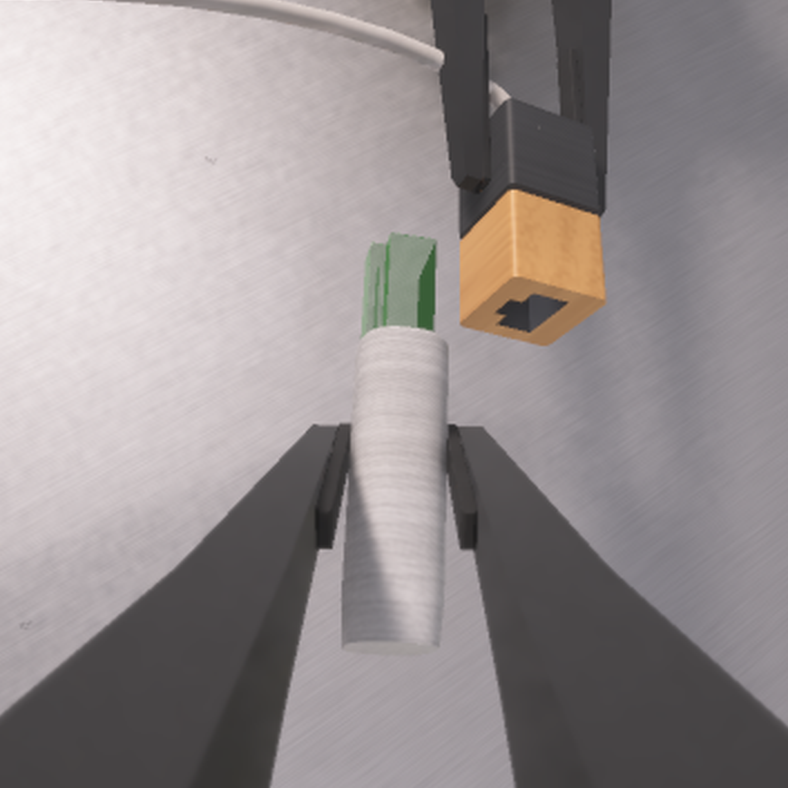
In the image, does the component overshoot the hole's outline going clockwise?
No.
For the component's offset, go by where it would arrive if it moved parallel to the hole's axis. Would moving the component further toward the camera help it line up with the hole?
No
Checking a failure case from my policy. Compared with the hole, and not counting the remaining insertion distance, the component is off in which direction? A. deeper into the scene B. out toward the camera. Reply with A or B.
B
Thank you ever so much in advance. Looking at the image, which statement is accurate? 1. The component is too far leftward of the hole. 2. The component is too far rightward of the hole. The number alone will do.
1
